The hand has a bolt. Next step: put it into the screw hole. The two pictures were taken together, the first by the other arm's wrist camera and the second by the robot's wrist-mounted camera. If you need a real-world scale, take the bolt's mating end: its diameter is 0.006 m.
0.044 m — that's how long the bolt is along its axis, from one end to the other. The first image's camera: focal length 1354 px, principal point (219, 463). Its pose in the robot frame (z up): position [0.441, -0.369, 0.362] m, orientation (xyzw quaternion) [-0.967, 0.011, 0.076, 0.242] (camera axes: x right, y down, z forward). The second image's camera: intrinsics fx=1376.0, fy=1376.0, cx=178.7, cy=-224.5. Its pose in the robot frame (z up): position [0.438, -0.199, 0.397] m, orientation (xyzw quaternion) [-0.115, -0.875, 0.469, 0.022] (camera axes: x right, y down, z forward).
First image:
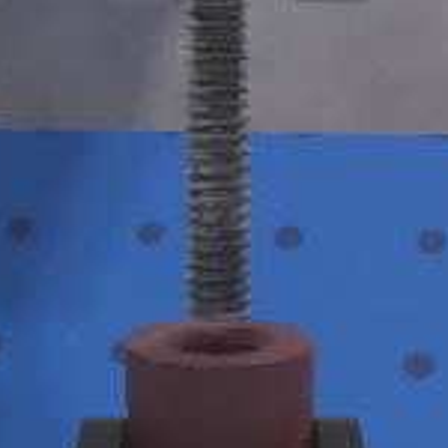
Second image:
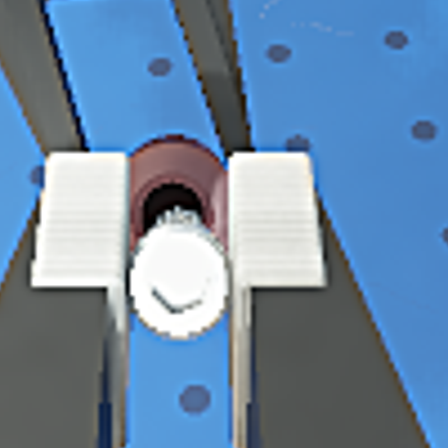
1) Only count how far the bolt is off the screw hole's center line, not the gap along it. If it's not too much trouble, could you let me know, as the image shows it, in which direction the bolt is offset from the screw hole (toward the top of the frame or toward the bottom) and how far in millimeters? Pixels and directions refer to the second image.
Toward the bottom of the frame, 1.9 mm

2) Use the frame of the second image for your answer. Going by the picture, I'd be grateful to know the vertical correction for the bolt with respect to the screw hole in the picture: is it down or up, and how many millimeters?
Up, 1.9 mm

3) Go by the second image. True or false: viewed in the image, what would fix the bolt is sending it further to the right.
False

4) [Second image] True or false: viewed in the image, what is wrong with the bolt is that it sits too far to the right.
True

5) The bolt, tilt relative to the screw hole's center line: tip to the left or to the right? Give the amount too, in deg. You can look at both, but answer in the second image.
0 degrees

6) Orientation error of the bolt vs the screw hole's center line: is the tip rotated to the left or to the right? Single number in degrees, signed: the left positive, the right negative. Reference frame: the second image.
0
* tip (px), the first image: (218, 313)
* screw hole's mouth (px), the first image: (219, 340)
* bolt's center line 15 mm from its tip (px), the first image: (218, 139)
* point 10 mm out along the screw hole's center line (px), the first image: (219, 225)
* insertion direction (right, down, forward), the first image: [0.00, 0.94, 0.34]
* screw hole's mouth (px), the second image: (172, 216)
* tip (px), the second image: (179, 234)
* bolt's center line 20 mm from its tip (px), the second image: (179, 253)
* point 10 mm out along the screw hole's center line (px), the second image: (172, 223)
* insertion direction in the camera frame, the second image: [0.00, 0.23, 0.97]
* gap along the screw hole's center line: 0.0019 m
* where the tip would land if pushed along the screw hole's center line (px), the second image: (179, 233)
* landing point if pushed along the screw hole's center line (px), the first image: (218, 334)

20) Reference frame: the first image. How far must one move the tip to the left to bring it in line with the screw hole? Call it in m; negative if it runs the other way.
-0.0001
